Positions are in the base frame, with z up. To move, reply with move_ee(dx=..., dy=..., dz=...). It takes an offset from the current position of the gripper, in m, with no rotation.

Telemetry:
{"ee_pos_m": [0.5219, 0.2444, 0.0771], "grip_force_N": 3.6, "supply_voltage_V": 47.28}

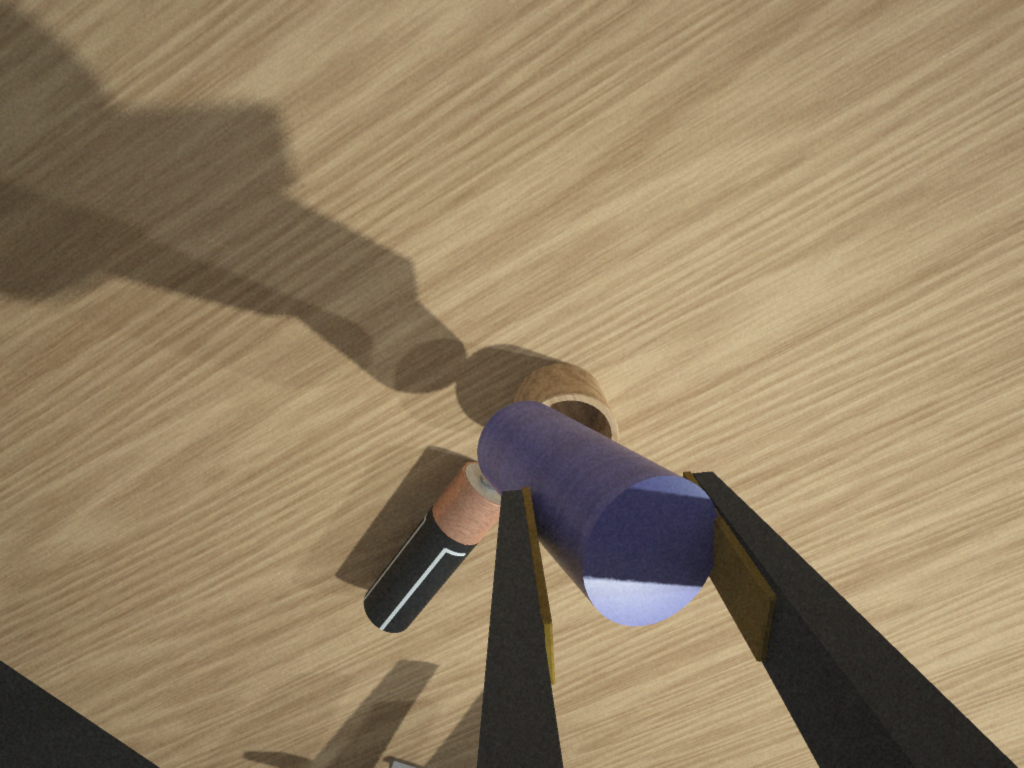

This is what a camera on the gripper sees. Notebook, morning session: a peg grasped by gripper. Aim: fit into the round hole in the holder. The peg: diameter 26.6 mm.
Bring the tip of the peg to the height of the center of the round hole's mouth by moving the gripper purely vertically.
move_ee(dx=0.0000, dy=0.0000, dz=-0.0150)
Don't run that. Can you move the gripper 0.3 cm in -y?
move_ee(dx=0.0000, dy=-0.0030, dz=0.0000)
